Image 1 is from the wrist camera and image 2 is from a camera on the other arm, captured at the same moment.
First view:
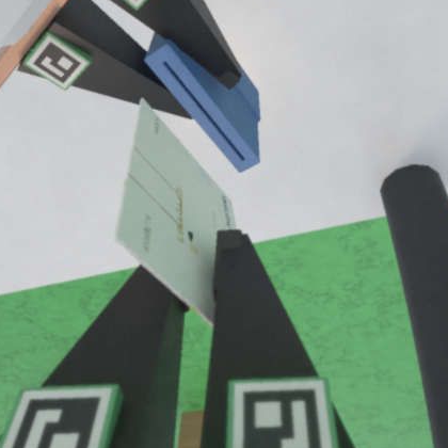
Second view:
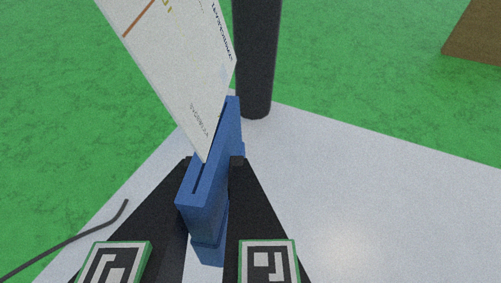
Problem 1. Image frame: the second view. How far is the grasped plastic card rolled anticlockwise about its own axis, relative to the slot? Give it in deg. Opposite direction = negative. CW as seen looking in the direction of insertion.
0
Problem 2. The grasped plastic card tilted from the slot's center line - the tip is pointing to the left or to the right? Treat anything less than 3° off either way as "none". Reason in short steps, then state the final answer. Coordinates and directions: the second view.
Tip at (222, 103)
30 mm back along its center line: (190, 26)
If it were straight, that would be at (211, 21)
The difference has a component of 22.4 px to the left
At about 3.51 px/mm, that's 22.4 / 3.51 = 6.4 mm
Its back end leans asin(6.4 / 30) = 12° that way, so its tip points to the right
=> right
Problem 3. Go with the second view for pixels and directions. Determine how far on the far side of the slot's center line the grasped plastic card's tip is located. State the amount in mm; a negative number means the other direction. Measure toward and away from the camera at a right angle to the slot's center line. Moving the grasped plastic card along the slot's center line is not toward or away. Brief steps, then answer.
The second view: tip at (222, 103), slot at (212, 139)
The first view: tip at (189, 153), slot at (207, 115)
Let g be the gap along the axis, d the offset away from the second view's camera, and s the offset to the right in the second view
s ≈ 6.7 mm
In the second view it looks 12.8 mm out along the axis: 0.69 g + 0.72 d - 0.03 s = 12.8
In the first view it looks -5.4 mm across the axis (right is positive): 0.89 d - 0.46 s = -5.4
Solving: g = 21.6 mm, d = -2.6 mm
=> -2.6
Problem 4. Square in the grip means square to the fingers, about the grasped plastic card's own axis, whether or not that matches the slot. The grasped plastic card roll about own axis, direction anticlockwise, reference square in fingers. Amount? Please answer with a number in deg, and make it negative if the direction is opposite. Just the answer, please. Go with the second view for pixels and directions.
31
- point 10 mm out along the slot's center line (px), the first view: (206, 128)
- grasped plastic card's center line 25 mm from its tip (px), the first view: (191, 185)
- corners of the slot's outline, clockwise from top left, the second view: (224, 102), (227, 102), (195, 190), (192, 190)
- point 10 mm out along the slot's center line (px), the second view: (209, 123)
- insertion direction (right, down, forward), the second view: [0.03, 0.68, 0.74]
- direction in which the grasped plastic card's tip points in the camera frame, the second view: [0.23, 0.62, 0.75]
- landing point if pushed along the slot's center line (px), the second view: (228, 141)
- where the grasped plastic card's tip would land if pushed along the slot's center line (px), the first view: (193, 123)
